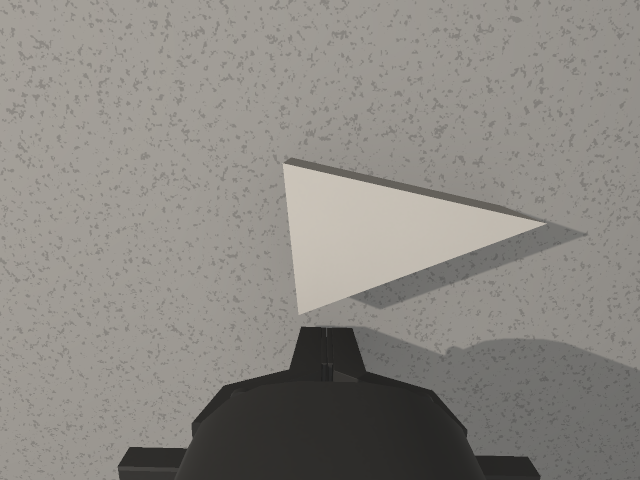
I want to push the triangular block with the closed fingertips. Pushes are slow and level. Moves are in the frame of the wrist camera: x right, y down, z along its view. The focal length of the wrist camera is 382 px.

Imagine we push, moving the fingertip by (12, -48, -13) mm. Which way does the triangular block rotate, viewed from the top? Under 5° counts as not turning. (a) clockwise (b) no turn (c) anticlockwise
a

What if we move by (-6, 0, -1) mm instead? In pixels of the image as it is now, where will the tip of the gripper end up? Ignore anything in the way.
(307, 352)
